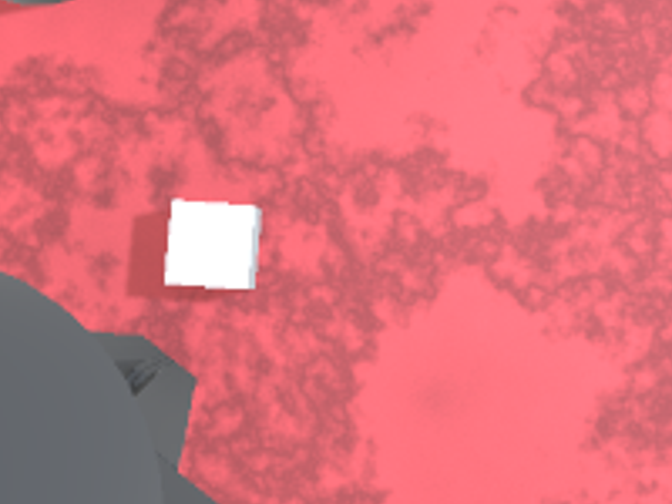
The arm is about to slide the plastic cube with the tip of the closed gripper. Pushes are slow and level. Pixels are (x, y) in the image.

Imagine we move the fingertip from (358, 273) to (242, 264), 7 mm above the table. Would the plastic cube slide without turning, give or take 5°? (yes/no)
no

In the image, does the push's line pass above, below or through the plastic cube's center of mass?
Below it

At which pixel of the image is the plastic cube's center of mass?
(214, 245)

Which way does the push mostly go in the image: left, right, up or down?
left
